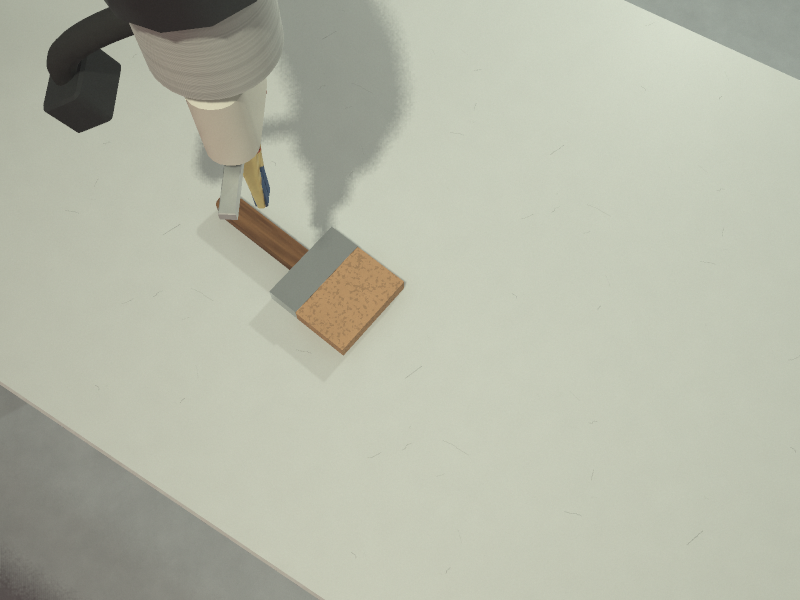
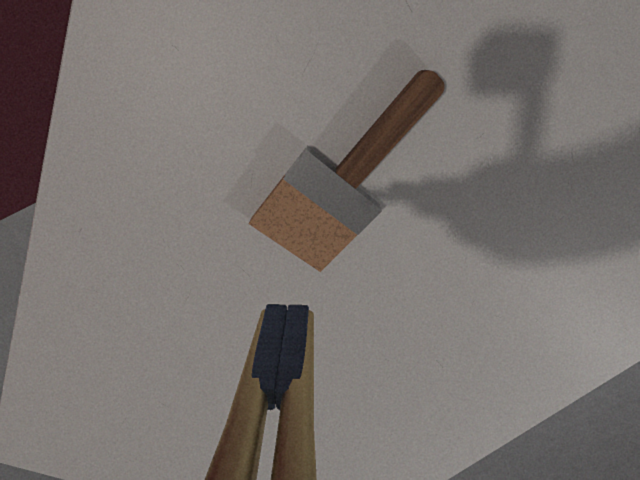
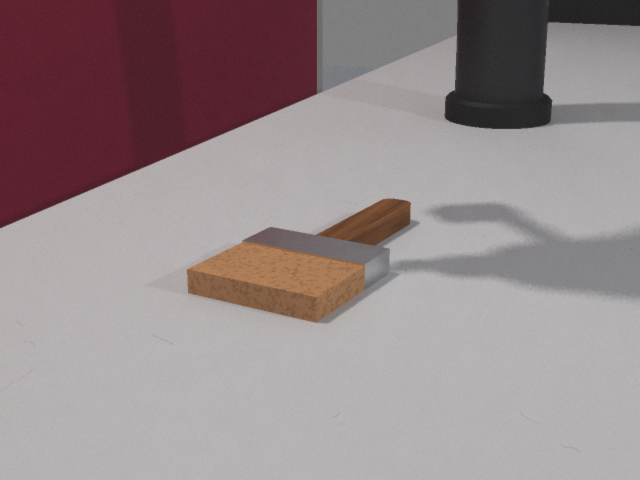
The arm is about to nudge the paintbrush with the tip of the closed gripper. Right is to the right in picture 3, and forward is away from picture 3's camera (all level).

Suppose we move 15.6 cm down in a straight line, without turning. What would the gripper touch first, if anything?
The paintbrush
